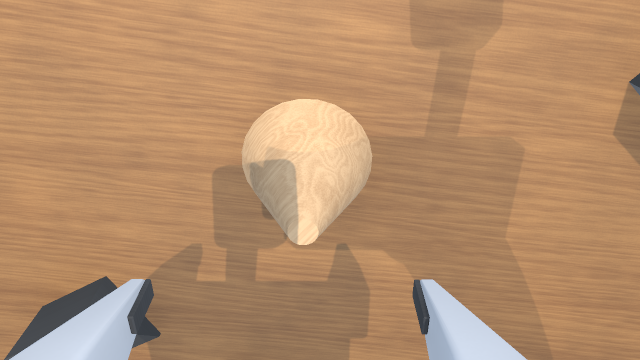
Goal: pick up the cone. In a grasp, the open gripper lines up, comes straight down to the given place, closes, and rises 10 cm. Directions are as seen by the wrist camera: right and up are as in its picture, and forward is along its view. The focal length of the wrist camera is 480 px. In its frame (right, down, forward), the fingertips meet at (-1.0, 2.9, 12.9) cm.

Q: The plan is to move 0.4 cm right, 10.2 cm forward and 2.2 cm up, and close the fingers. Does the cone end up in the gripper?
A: Yes

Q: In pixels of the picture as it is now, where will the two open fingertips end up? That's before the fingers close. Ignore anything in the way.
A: (235, 193) and (380, 194)

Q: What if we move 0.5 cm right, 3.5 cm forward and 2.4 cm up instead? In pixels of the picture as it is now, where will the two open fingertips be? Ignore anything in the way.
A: (202, 194) and (407, 194)

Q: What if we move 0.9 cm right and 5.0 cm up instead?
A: (187, 101) and (447, 101)

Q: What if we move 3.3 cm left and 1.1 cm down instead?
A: (30, 329) and (290, 329)

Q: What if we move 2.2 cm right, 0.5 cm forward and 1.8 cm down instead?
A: (237, 348) and (488, 348)

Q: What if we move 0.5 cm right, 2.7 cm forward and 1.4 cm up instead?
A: (196, 224) and (410, 224)

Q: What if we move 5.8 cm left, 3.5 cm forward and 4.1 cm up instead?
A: (19, 143) and (224, 143)
